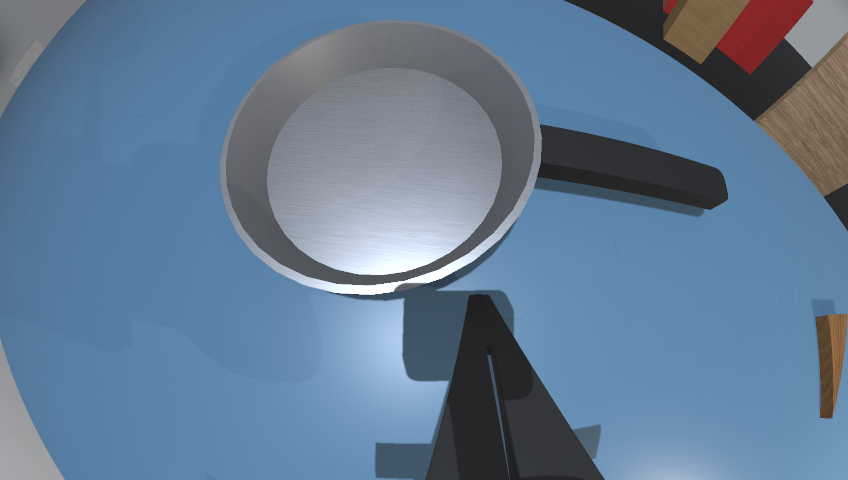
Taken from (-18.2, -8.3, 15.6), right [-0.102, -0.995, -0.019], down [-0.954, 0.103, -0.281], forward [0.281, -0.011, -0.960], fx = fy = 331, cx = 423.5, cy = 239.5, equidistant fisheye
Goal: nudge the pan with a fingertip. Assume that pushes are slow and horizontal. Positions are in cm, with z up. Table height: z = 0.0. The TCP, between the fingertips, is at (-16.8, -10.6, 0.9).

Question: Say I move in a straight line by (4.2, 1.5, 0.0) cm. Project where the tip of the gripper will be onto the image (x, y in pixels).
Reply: (434, 214)

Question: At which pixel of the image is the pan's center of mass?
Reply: (396, 147)

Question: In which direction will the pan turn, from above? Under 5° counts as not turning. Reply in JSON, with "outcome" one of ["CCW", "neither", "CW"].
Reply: {"outcome": "neither"}
